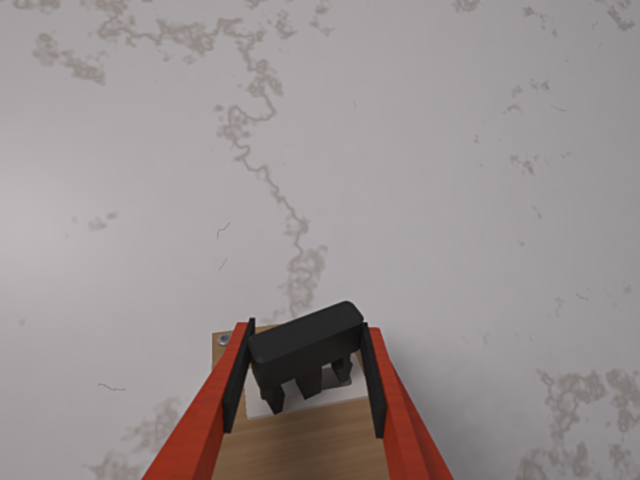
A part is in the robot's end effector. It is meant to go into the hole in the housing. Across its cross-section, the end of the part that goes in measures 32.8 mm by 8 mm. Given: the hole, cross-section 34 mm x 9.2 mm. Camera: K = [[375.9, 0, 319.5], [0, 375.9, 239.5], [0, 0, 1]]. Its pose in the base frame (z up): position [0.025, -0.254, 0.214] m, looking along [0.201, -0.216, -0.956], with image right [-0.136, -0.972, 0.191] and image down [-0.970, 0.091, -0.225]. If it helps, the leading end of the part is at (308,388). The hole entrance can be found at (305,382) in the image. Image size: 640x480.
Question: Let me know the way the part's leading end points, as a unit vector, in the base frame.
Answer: [-0.66, -0.04, -0.75]
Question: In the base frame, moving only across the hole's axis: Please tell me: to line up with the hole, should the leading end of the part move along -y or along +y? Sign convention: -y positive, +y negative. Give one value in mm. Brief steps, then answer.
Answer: Move right ≈ -1.0 mm, along [-0.18, -0.97, 0.16]
Move farther from the camera ≈ 3.7 mm, along [0.70, -0.24, -0.67]
y: -1.0 × -0.97 + 3.7 × -0.24 = 0.1 mm
=> -0.1
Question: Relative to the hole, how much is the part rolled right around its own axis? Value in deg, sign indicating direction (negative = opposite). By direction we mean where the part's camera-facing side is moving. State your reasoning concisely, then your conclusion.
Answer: Across its leading end, its midline runs from (269,405) to (343,371)
Matched to the hole, that would run from (267,396) to (347,380)
So it's rolled about 14° right
=> 14
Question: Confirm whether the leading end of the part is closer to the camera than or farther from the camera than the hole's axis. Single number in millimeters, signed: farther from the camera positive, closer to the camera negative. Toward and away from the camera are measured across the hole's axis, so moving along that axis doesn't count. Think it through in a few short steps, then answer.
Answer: Leading end at (308,388), hole at (305,382)
Gap along the axis ≈ 1.7 mm
Pushed straight in, it lands at (308,390)
Its miss has a component of 8.8 px closer to the camera
Scale that way ≈ 2.4 px/mm
Offset = 8.8 / 2.4 = 3.7 mm
=> -3.7
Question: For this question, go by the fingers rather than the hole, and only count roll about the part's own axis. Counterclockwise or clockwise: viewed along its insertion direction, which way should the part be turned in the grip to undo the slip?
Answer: It should be turned clockwise in the grip.
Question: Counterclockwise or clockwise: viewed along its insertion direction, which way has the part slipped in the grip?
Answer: It has slipped counterclockwise in the grip.
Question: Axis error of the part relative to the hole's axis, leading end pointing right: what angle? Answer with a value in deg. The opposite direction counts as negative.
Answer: 2
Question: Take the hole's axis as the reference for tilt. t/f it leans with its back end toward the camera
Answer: true
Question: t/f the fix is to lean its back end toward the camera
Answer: false
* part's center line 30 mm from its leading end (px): (307,333)
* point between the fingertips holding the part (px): (308,332)
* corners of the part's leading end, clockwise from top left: (265,396), (338,363), (349,380), (274,415)
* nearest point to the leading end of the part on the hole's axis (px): (306,379)
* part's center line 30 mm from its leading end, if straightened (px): (311,329)
